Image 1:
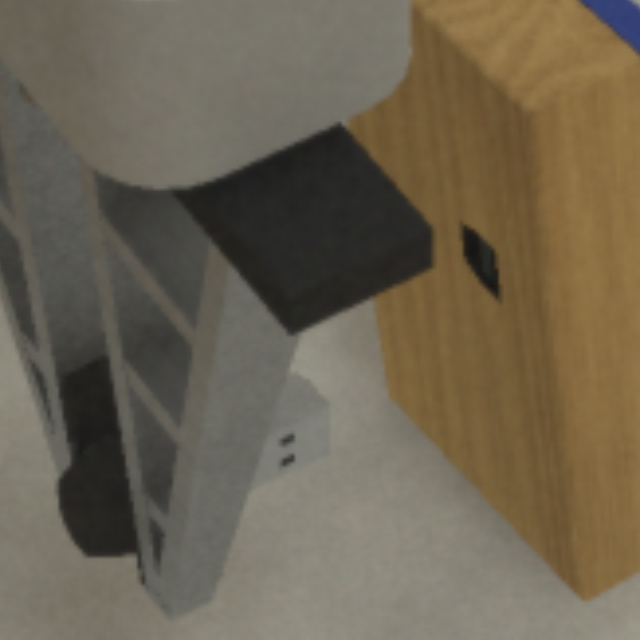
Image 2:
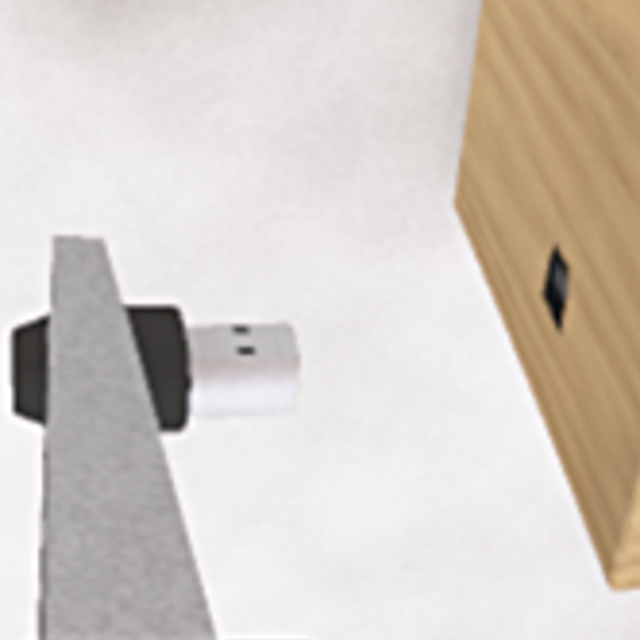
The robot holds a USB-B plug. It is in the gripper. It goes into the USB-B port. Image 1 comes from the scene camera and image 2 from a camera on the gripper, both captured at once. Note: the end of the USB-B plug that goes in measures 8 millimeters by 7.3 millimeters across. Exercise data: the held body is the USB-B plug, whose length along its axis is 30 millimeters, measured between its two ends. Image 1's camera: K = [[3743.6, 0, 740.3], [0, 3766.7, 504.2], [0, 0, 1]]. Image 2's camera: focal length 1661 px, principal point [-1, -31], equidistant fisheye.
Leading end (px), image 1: [313, 408]
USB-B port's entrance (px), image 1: [480, 259]
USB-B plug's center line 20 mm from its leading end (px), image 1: [156, 480]
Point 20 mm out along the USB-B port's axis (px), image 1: [333, 335]
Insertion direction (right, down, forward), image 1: [0.81, -0.45, 0.38]
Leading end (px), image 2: [292, 364]
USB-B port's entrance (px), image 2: [556, 285]
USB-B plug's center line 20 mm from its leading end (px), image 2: [107, 370]
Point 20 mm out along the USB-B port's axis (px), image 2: [377, 285]
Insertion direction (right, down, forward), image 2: [1.00, 0.03, -0.03]
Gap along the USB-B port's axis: 28 mm
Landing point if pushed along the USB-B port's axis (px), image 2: [544, 364]
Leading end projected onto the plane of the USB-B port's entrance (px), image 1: [525, 297]
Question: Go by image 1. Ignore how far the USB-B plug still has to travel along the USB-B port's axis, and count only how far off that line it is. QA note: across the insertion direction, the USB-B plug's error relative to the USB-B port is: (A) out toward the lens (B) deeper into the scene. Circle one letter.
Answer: A
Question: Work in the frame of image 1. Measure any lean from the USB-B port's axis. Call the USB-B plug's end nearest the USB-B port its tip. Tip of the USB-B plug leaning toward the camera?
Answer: No
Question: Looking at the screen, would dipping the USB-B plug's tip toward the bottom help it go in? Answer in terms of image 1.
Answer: No
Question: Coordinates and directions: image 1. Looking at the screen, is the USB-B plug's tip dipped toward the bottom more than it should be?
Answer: Yes
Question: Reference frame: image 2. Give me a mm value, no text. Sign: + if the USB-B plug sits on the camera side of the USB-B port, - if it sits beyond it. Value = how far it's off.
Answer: -4
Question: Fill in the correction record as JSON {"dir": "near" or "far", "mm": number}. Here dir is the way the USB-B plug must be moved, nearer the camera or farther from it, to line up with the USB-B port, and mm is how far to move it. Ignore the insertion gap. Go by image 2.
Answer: {"dir": "near", "mm": 4}
